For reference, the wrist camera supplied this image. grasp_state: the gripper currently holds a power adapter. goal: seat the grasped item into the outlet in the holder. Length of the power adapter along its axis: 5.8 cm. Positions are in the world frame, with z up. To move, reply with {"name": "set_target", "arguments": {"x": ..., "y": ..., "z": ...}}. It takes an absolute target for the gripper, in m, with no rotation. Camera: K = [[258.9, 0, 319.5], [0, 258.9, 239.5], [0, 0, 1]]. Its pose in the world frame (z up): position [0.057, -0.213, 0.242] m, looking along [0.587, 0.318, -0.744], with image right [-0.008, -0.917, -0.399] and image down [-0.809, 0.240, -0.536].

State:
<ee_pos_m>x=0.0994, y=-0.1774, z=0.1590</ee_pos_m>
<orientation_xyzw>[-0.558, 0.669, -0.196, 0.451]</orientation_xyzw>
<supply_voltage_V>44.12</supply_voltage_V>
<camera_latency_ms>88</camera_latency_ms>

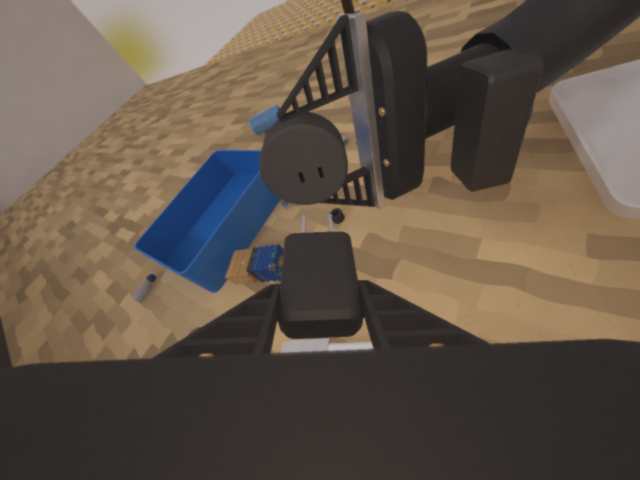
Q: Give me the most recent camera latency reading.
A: 88 ms

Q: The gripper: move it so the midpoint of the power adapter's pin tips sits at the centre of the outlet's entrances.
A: {"name": "set_target", "arguments": {"x": 0.1461, "y": -0.1695, "z": 0.1501}}
